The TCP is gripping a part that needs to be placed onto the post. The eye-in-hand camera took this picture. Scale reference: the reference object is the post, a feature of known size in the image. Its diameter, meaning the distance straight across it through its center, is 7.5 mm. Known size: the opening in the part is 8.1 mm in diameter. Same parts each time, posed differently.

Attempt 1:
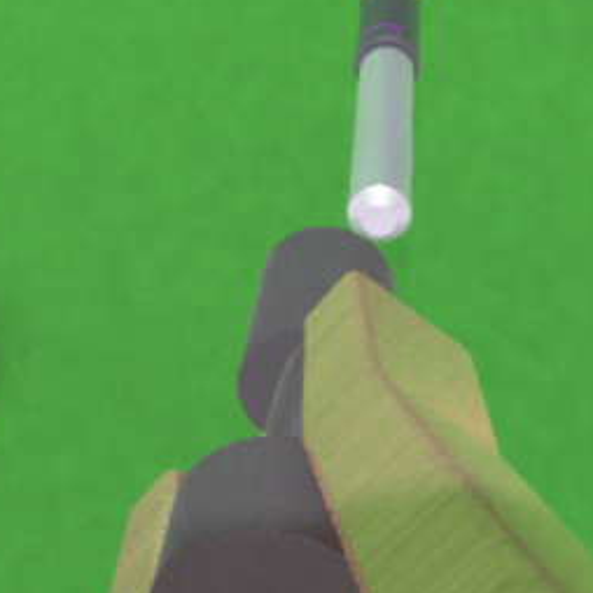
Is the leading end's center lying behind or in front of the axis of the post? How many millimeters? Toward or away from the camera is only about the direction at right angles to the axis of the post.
1 mm behind
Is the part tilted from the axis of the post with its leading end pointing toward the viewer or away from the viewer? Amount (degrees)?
1° toward
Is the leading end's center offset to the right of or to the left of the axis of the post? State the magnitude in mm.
5 mm left
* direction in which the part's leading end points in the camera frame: [0.08, -0.61, 0.78]

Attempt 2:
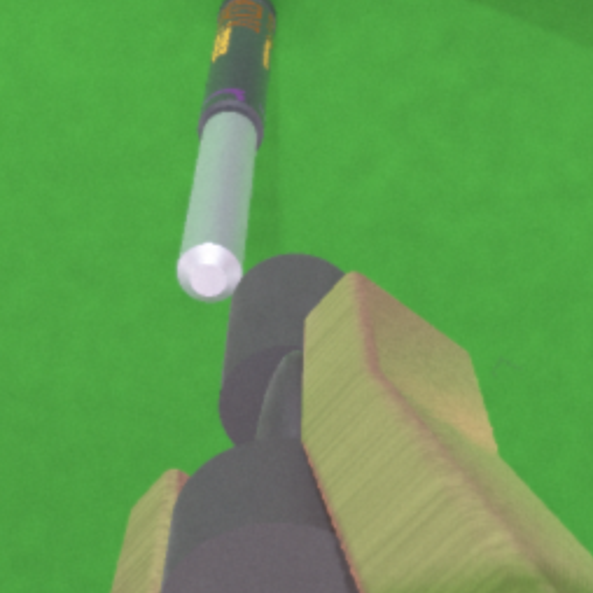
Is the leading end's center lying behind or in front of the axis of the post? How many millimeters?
0 mm
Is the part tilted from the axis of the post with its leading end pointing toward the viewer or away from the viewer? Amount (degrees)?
0°
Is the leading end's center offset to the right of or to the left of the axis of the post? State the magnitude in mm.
10 mm right
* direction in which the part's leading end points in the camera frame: [0.00, -0.56, 0.83]

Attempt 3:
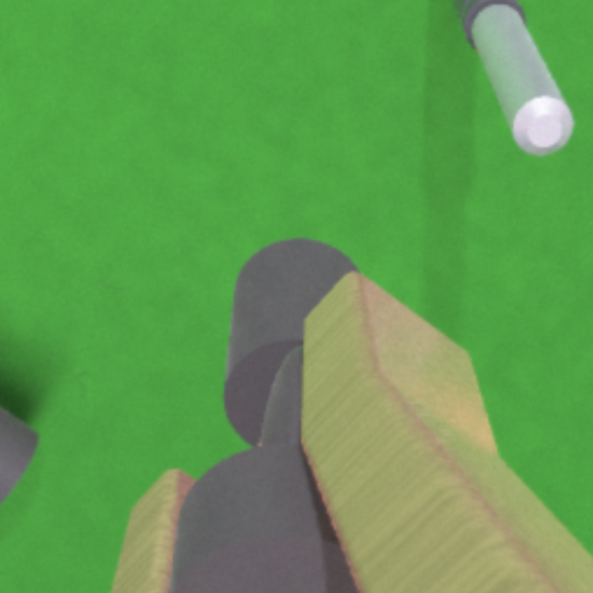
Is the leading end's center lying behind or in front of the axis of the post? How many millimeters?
1 mm behind
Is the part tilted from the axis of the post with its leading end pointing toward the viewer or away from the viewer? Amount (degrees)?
4° toward
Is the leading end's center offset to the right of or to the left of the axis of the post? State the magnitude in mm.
33 mm left
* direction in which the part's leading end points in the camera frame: [0.00, -0.60, 0.80]

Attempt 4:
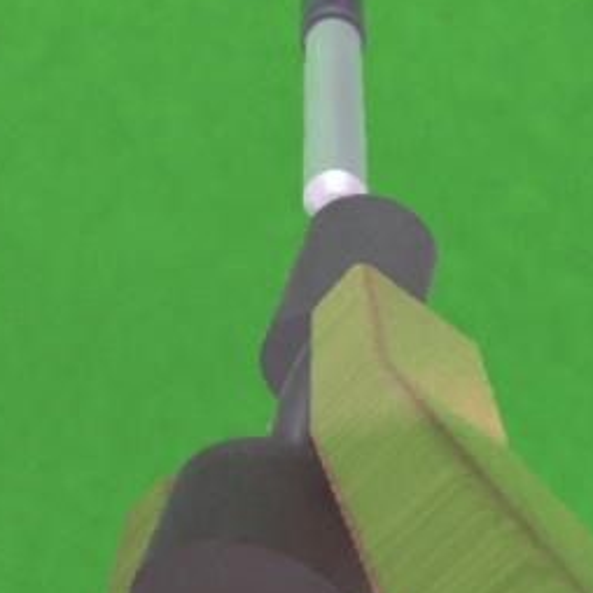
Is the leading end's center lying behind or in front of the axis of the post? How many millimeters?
1 mm in front
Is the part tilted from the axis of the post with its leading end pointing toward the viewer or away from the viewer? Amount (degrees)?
4° toward
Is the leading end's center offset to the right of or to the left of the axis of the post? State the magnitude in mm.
4 mm right
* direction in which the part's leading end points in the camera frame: [0.21, -0.68, 0.70]

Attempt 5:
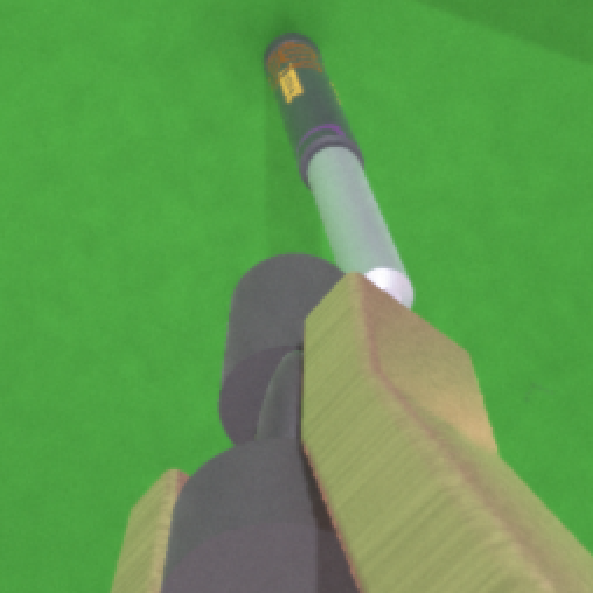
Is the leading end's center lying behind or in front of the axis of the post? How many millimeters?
5 mm in front
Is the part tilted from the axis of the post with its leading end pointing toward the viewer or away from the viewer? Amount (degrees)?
0°
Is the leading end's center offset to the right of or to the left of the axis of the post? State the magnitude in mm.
10 mm left
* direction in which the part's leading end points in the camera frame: [0.00, -0.56, 0.83]

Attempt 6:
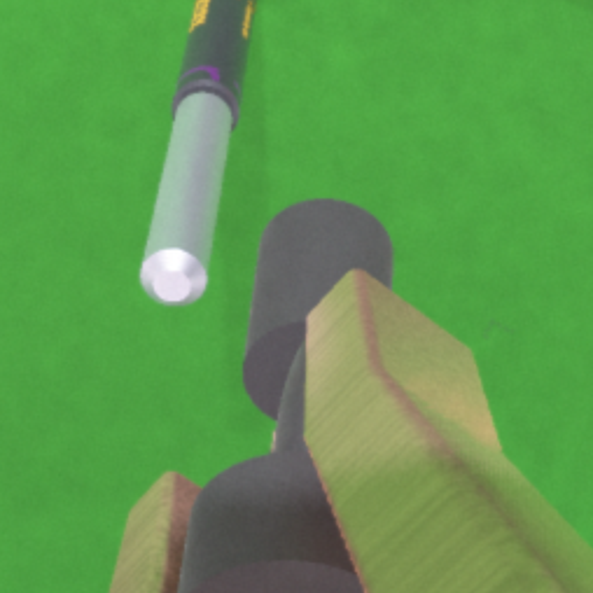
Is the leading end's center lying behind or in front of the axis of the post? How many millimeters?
7 mm in front
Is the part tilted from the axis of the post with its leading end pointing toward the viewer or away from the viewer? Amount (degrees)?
7° toward
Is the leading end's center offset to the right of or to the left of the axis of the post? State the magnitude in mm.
17 mm right
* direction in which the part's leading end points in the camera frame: [0.04, -0.70, 0.71]

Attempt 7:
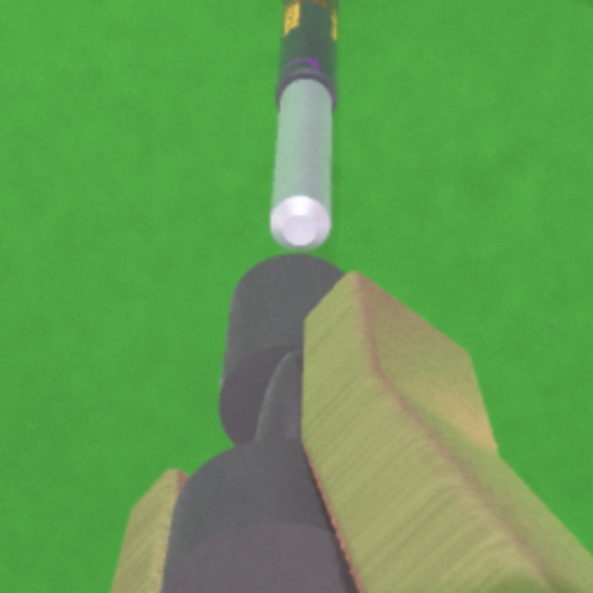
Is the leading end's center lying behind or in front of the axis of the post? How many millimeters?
0 mm
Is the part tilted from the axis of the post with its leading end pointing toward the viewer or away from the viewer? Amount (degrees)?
0°
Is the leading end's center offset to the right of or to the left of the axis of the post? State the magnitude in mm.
0 mm
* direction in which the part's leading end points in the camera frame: [0.00, -0.56, 0.83]

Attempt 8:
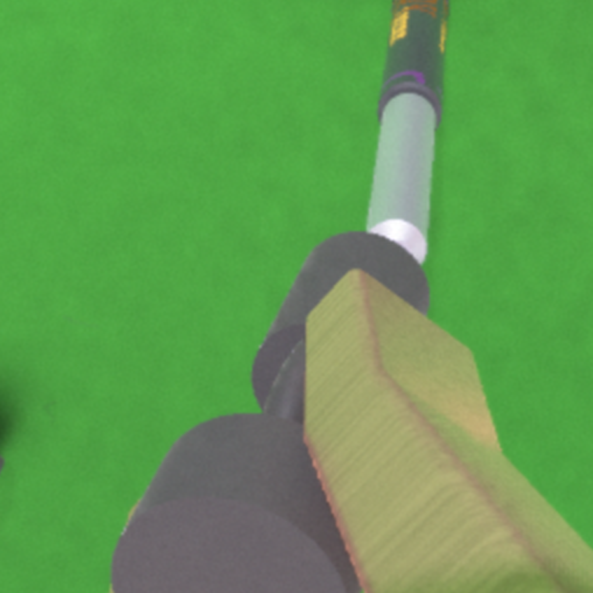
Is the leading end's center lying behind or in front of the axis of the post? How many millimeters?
2 mm in front
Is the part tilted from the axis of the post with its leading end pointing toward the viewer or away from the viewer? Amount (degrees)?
1° toward
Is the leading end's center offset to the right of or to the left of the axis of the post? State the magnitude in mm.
3 mm left
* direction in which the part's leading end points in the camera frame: [0.22, -0.56, 0.80]
